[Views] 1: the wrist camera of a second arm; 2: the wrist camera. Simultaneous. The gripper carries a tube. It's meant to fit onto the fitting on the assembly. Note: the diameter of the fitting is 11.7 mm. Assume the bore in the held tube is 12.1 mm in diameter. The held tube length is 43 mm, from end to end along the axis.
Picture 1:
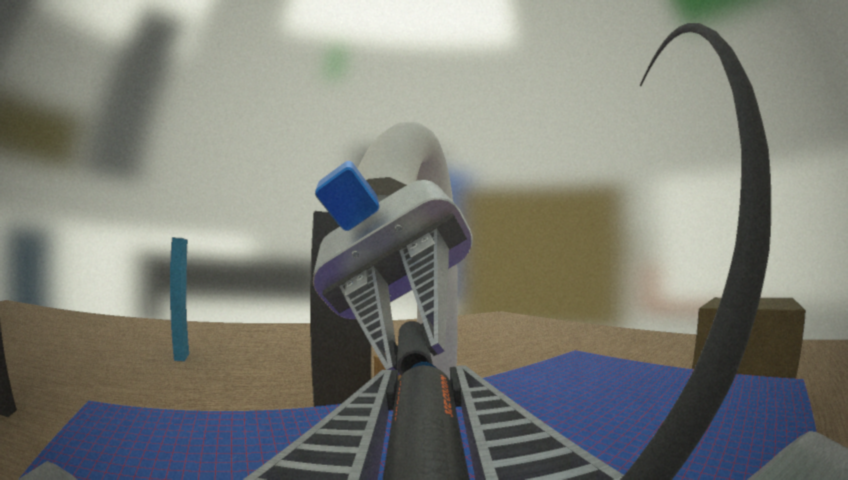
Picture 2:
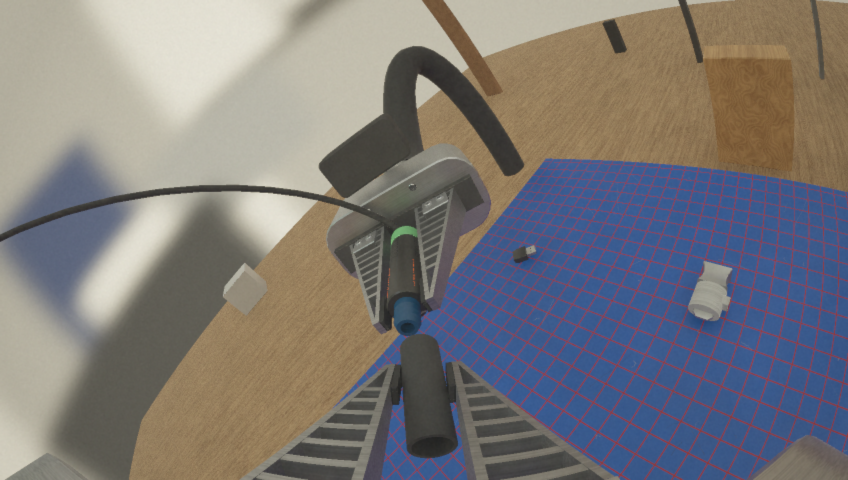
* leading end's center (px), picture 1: (415, 366)
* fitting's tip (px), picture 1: (424, 372)
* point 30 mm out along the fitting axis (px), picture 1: (423, 346)
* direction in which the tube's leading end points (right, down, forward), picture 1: [0.07, 0.04, -1.00]
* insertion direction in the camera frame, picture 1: [0.01, 0.03, -1.00]
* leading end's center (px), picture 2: (419, 347)
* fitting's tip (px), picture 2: (407, 328)
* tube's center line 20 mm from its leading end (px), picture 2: (424, 387)
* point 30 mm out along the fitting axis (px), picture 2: (408, 386)
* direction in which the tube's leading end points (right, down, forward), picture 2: [-0.10, -0.42, 0.90]
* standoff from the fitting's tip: 11.4 mm
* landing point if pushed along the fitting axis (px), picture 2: (418, 327)
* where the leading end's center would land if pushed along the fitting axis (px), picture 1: (414, 378)
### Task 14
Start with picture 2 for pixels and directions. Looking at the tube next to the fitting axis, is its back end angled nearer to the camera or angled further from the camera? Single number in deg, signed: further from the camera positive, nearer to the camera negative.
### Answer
-2
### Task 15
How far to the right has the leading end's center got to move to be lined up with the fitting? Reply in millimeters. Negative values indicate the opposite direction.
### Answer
-4.3
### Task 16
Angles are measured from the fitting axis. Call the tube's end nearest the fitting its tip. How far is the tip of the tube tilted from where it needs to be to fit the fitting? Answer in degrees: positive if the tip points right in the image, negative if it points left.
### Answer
-3°
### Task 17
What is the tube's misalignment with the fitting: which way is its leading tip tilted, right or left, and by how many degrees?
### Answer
Left, 3 degrees
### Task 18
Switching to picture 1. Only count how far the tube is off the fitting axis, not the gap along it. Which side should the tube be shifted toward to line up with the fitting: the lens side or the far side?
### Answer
the lens side
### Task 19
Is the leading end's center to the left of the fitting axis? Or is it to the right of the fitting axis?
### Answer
left
